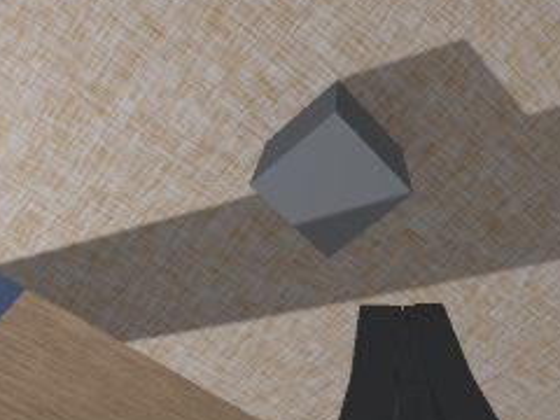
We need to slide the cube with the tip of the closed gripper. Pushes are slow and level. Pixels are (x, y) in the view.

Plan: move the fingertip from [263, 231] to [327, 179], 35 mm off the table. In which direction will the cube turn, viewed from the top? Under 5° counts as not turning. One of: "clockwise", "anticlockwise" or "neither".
neither
